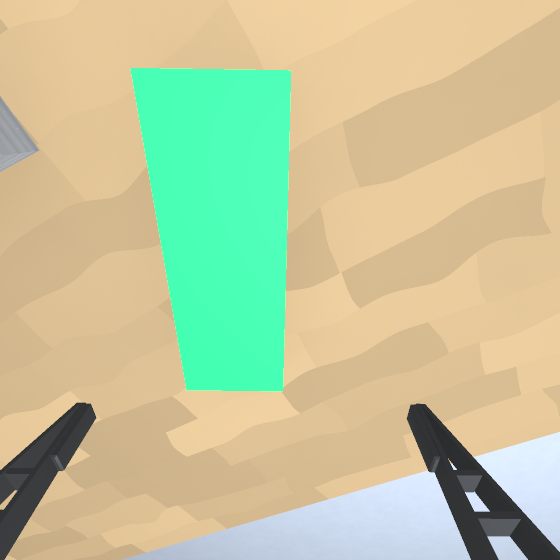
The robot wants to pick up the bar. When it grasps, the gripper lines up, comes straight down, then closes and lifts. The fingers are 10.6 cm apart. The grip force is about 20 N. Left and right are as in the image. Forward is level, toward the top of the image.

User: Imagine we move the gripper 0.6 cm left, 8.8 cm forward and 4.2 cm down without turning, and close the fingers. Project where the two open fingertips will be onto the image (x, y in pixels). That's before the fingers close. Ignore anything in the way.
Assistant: (71, 118) and (394, 118)

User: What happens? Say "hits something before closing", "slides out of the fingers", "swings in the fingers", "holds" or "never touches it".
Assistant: holds

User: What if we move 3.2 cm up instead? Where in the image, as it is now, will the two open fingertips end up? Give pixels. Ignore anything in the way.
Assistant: (27, 515) and (453, 517)

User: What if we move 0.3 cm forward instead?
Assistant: (91, 402) and (409, 403)
